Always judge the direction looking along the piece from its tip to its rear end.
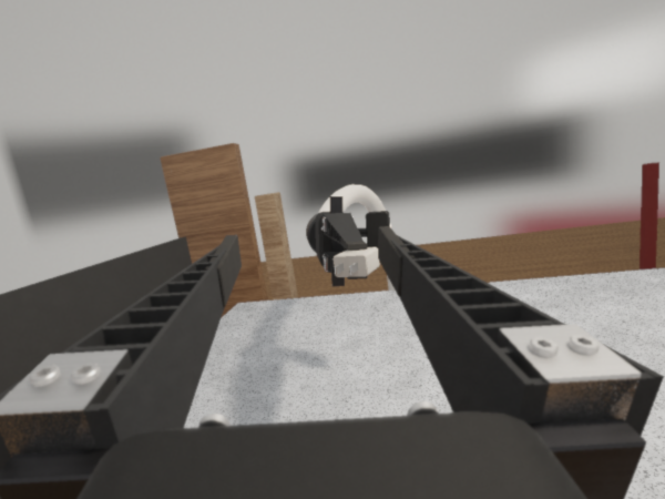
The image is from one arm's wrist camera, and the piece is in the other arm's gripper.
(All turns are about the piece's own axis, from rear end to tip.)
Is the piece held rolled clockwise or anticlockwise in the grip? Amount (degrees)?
Anticlockwise, 6°

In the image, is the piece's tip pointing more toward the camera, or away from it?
Toward

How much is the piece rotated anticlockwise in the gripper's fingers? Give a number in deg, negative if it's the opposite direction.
6
